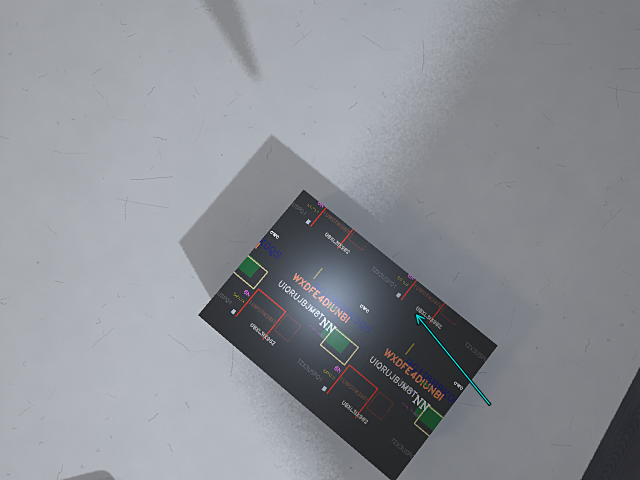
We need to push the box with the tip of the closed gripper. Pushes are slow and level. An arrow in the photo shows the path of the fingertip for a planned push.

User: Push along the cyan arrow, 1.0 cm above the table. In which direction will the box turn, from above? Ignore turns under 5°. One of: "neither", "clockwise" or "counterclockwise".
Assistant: counterclockwise
